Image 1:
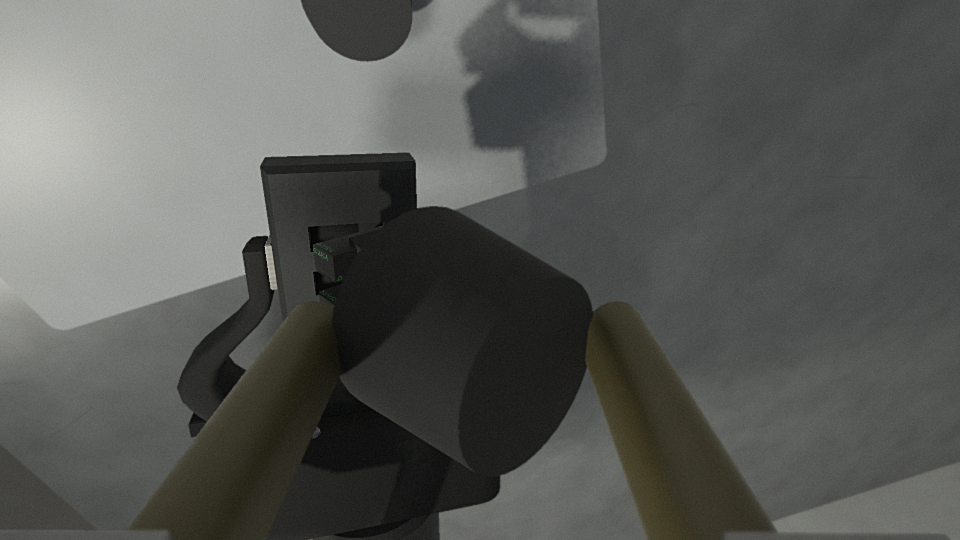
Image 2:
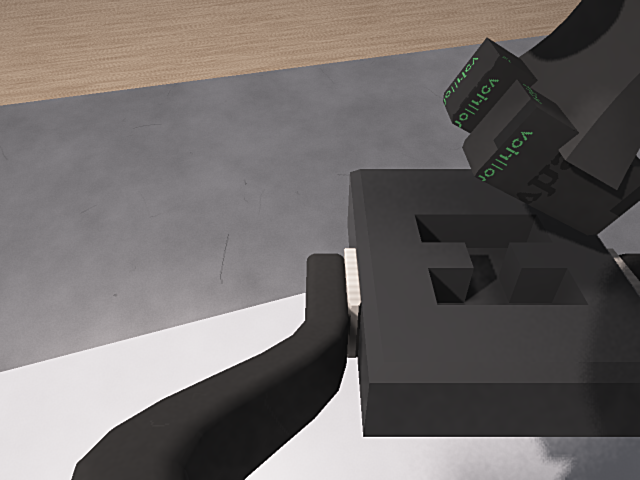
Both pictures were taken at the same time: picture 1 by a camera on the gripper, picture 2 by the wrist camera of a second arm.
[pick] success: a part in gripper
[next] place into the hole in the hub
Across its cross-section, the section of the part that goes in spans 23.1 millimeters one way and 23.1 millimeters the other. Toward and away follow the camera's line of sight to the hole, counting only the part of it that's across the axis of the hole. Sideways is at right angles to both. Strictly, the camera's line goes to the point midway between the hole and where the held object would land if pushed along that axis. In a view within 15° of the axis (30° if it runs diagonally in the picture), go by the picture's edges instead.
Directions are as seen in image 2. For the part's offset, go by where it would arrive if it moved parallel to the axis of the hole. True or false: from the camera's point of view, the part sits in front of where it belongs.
False

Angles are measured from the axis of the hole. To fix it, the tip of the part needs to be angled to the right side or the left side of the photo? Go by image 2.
It needs to be angled to the right side.

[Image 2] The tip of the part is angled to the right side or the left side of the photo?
It is angled to the left side.

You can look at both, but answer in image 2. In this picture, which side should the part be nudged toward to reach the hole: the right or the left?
It should be nudged toward the right.

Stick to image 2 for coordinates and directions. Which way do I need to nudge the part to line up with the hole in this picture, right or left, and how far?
Right, 1.3 mm

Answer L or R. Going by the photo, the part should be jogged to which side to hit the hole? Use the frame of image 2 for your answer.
R
